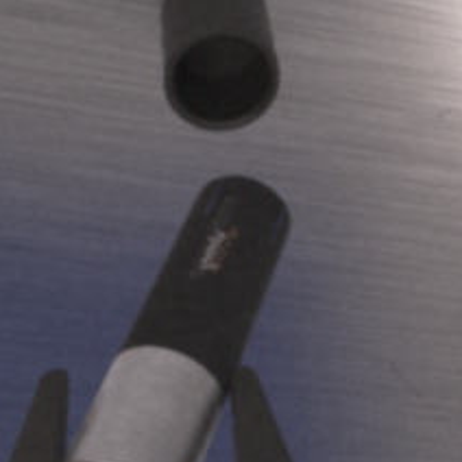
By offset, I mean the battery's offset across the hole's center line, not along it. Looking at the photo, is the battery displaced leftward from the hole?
No

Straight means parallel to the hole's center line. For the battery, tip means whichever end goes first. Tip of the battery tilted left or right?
Right

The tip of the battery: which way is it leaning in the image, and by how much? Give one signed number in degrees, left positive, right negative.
-20°

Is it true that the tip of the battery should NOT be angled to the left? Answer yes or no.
no
